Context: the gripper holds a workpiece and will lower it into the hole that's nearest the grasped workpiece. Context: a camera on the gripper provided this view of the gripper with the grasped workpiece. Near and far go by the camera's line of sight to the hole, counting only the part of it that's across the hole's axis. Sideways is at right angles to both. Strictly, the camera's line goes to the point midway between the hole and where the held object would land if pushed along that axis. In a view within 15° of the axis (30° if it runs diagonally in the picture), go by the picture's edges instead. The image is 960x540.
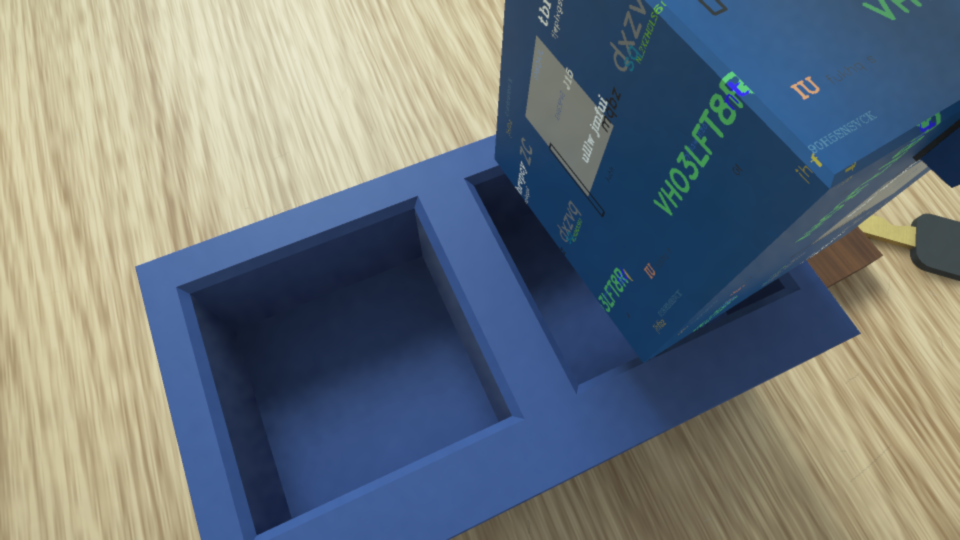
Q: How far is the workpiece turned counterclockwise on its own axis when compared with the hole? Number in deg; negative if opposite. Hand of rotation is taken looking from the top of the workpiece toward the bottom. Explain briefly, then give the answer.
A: Across its bottom, its midline runs from [594, 114] to [745, 294]
Matched to the hole, that would run from [605, 109] to [734, 300]
So it's rolled about 6° counterclockwise
Answer: 6

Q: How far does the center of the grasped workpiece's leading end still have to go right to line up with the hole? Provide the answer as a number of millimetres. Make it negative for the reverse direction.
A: -4.0

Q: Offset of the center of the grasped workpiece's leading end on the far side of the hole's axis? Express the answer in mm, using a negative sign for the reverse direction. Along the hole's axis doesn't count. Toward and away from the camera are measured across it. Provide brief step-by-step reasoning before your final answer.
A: Bottom at [664, 197], hole at [625, 231]
Gap along the axis ≈ 14.0 mm
Pushed straight in, it lands at [647, 225]
Its miss has a component of 15.2 px farther from the camera
Scale that way ≈ 3.36 px/mm
Offset = 15.2 / 3.36 = 4.5 mm
Answer: 4.5

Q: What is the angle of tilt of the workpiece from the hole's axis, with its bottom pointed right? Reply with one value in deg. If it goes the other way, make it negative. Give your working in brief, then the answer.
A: Bottom at [664, 197]
50 mm back along its center line: [763, 30]
If it were straight, that would be at [764, 32]
The difference has a component of 1.6 px left
At about 6.61 px/mm, that's 1.6 / 6.61 = 0.2 mm
Its top leans asin(0.2 / 50) = 0° that way
Answer: 0

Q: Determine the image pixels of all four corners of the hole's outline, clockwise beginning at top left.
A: [473, 181], [662, 109], [789, 285], [580, 383]

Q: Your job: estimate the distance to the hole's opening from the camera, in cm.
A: 15.2 cm

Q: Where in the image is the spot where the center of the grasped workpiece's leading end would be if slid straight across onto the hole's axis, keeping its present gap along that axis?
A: [640, 203]
